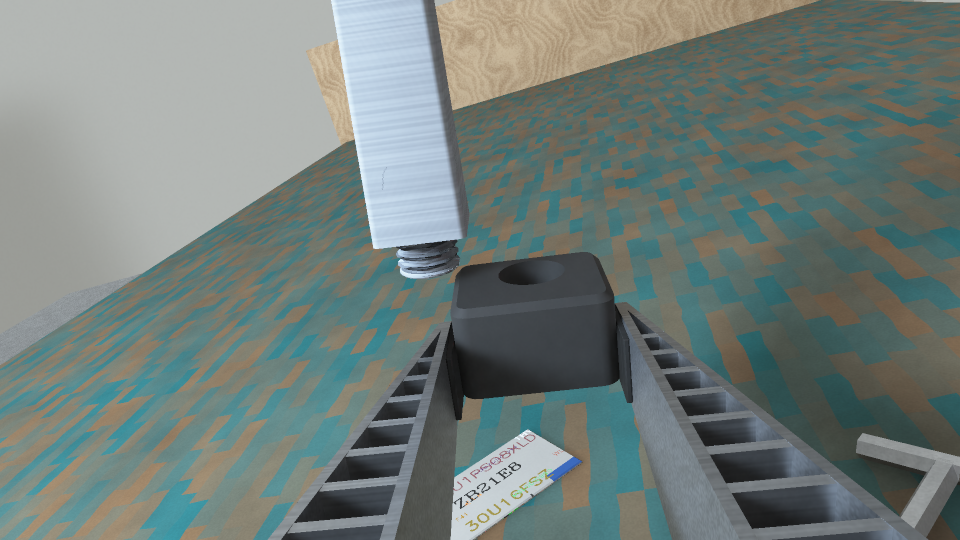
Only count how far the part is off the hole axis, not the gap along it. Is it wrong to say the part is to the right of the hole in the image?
Yes

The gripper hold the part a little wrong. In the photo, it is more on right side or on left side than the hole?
Left side

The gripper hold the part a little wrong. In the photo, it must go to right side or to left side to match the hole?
Right side

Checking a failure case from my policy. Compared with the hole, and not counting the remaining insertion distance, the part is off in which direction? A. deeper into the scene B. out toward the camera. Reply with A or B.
A
